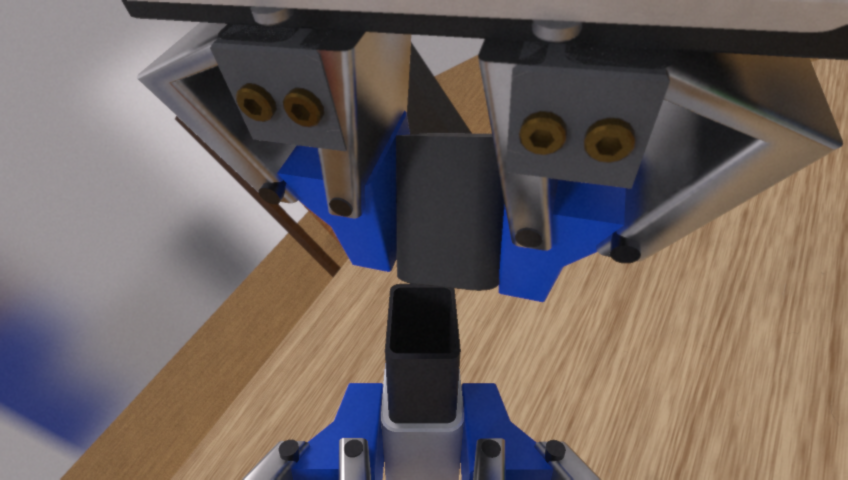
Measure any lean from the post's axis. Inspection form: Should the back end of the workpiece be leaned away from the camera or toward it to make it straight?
The back end should be leaned 19° toward the camera.
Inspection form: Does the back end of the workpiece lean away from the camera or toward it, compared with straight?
The back end leans 19° away from the camera.
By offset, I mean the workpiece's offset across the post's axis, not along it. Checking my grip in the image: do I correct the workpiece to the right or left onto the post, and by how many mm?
Left, 8.5 mm
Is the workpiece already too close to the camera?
No
